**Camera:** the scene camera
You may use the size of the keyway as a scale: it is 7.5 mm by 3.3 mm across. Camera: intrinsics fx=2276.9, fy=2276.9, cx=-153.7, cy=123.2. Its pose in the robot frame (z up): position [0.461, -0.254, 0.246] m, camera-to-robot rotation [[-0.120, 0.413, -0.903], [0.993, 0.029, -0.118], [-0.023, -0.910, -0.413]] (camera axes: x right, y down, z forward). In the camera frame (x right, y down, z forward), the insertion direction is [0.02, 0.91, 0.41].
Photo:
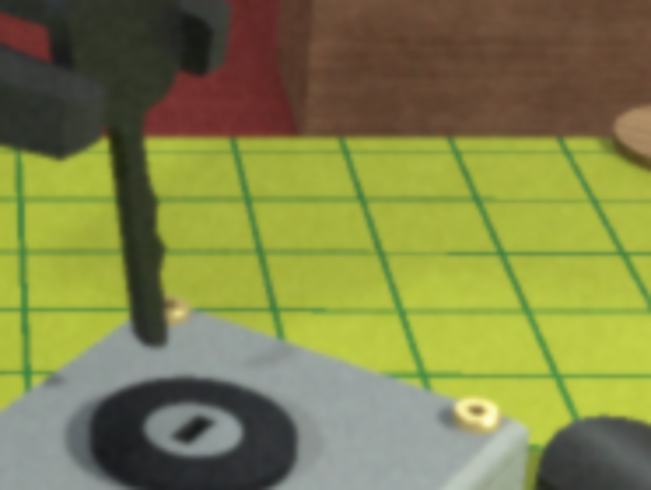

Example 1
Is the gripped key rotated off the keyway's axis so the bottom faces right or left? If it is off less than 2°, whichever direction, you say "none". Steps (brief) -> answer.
Bottom at (156, 344)
30 mm back along its center line: (130, 138)
If it were straight, that would be at (163, 147)
The difference has a component of 33.6 px left
At about 7.59 px/mm, that's 33.6 / 7.59 = 4.4 mm
Its top leans asin(4.4 / 30) = 8° that way, so its bottom points right
Final answer: Right

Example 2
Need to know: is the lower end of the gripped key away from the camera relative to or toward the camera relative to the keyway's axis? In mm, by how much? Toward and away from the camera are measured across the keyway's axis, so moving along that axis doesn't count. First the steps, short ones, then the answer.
Bottom at (156, 344), keyway at (193, 429)
Gap along the axis ≈ 7.2 mm
Pushed straight in, it lands at (154, 390)
Its miss has a component of 37.4 px away from the camera
Scale that way ≈ 3.85 px/mm
Offset = 37.4 / 3.85 = 9.7 mm
Final answer: Away, 9.7 mm

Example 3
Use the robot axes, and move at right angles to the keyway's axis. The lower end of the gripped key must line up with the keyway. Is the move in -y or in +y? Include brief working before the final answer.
Move right ≈ 5.5 mm, along [0.03, 1.00, 0.00]
Move away from the camera ≈ -9.7 mm, along [-1.00, 0.03, 0.00]
y: 5.5 × 1.0 + -9.7 × 0.03 = 5.2 mm
Final answer: +y

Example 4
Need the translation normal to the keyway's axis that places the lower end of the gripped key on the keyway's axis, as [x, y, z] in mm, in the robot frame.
[9.9, 5.2, 0.0]

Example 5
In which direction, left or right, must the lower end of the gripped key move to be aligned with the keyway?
Right

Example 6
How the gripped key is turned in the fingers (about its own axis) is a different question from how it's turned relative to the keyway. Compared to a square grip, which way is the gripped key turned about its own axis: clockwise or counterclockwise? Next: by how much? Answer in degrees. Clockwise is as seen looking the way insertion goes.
Hard to tell from this view: somewhere between 25° clockwise and 6° counterclockwise. I'd look again from closer, or from another side.

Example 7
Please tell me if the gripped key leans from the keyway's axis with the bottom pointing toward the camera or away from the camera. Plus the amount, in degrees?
Toward, 7°

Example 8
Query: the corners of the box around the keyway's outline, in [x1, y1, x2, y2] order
[167, 414, 218, 445]

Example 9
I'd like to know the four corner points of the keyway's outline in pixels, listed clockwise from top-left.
(167, 437), (197, 414), (218, 422), (188, 445)

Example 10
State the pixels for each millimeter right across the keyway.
7.5

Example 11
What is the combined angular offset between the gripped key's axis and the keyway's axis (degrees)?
11°
